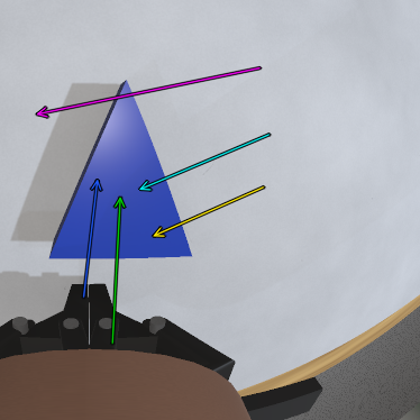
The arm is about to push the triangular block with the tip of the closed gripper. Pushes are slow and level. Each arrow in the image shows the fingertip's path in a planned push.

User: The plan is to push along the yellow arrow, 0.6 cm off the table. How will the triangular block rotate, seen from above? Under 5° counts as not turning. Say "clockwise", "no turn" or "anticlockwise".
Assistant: clockwise
